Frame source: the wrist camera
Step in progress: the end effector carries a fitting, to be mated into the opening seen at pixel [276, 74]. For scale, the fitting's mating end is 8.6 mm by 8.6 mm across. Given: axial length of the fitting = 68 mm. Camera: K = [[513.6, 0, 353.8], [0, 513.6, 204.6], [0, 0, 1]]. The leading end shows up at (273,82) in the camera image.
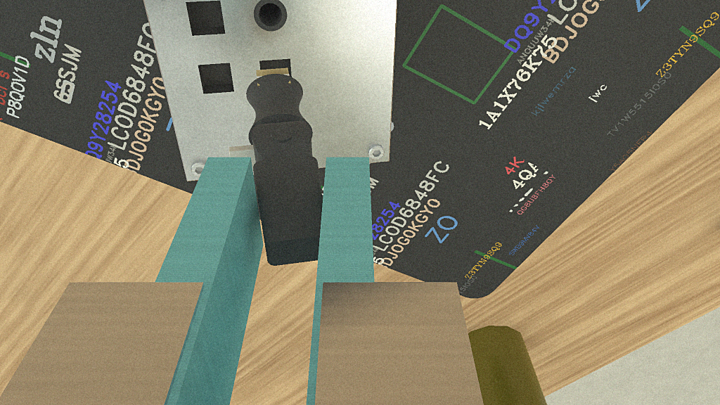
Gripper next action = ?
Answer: Shift the fitting 1.2 mm to the right and 7.7 mm away from the viewer. Then slide it straight in.
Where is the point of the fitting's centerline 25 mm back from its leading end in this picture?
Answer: (279,128)
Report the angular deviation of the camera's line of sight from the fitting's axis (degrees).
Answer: 25.9
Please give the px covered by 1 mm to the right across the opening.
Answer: 3.1
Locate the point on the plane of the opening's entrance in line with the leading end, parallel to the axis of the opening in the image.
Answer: (269,51)
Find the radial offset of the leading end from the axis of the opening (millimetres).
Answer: 7.8
